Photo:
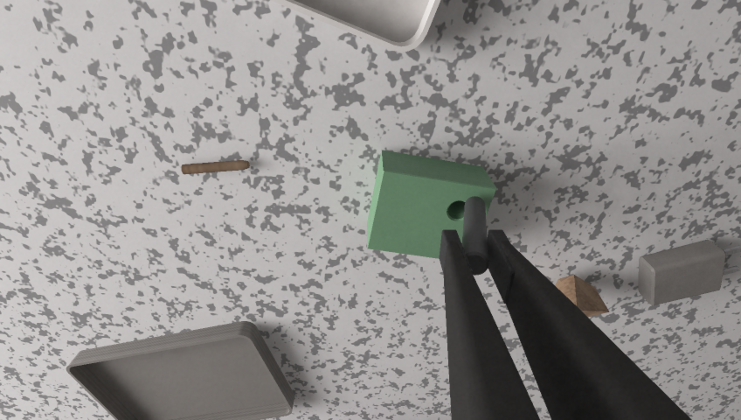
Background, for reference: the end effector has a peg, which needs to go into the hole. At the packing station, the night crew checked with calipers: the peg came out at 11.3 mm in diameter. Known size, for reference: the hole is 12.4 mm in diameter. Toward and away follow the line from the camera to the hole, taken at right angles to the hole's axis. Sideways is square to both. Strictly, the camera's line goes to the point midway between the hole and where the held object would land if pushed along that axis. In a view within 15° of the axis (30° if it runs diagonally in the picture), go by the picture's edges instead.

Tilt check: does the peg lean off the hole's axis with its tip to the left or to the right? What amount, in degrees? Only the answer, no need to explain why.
right, 10°
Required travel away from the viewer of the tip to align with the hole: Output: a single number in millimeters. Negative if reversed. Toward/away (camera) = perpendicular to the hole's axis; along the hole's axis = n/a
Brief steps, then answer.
Tip at [474, 204], hole at [458, 210]
Gap along the axis ≈ 2.7 mm
Pushed straight in, it lands at [473, 202]
Its miss has a component of 1.7 px toward the viewer
Scale that way ≈ 1.44 px/mm
Offset = 1.7 / 1.44 = 1.2 mm
Answer: +1.2
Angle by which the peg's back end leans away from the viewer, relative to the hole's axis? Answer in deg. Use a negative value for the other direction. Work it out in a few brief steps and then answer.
Tip at [474, 204]
50 mm back along its center line: [474, 244]
If it were straight, that would be at [501, 257]
The difference has a component of 19.3 px toward the viewer
At about 1.71 px/mm, that's 19.3 / 1.71 = 11.3 mm
Its back end leans asin(11.3 / 50) = 13° that way, so its tip points away from the viewer
Answer: -13
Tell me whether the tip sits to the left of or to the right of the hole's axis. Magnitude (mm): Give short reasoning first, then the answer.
Tip at [474, 204], hole at [458, 210]
Gap along the axis ≈ 2.7 mm
Pushed straight in, it lands at [473, 202]
Its miss has a component of 16.9 px to the right
Scale that way ≈ 1.76 px/mm
Offset = 16.9 / 1.76 = 9.6 mm
Answer: right, 9.6 mm
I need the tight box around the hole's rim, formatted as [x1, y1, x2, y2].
[448, 201, 469, 219]
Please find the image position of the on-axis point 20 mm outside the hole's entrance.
[466, 229]
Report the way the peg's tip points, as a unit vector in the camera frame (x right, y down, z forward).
[0.25, -0.39, 0.89]
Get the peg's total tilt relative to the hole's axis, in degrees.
16°
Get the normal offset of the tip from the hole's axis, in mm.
9.7 mm
